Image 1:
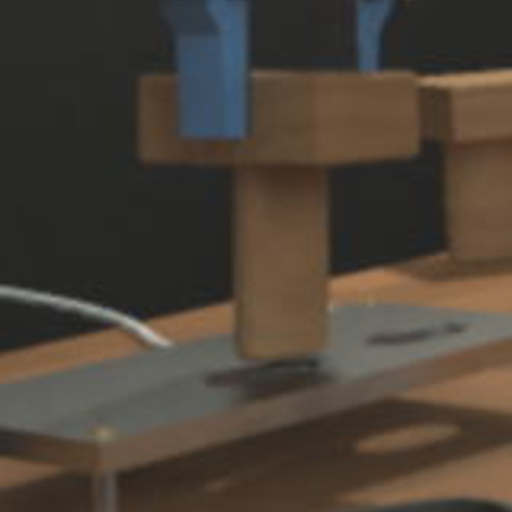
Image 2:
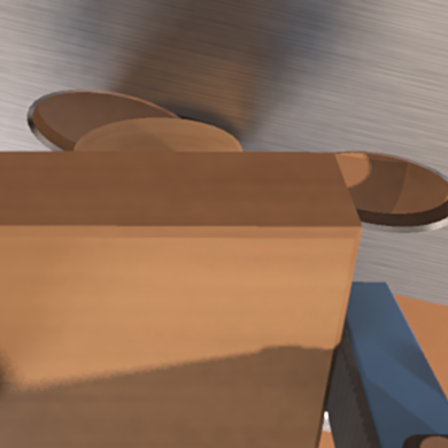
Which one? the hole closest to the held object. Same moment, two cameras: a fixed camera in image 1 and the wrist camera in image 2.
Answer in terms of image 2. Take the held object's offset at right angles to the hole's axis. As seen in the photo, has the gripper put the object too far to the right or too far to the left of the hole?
It has put it too far to the right.
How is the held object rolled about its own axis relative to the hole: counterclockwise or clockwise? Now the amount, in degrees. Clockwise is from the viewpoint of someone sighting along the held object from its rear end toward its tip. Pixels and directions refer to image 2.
12° counterclockwise
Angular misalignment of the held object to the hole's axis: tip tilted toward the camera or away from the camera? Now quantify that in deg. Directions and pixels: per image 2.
0°
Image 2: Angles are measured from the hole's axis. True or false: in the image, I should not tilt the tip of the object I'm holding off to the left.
True
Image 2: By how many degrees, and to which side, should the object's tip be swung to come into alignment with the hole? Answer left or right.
4 degrees, right
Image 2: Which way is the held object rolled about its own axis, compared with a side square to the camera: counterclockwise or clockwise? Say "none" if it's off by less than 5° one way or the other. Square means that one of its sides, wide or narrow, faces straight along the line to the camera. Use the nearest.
none
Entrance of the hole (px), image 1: (256, 373)
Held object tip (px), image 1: (282, 353)
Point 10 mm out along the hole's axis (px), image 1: (253, 331)
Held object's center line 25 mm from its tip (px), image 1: (281, 250)
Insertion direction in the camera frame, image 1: [0.06, 1.00, -0.01]
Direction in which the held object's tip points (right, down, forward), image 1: [0.01, 1.00, -0.06]
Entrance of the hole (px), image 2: (114, 134)
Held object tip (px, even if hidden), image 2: (158, 150)
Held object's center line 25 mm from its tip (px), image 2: (157, 213)
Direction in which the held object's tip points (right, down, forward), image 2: [0.01, -0.60, 0.80]
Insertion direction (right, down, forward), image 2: [0.08, -0.59, 0.80]
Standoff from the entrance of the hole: 3.2 mm
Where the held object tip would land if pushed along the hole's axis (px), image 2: (159, 143)
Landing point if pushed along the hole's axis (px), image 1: (283, 366)
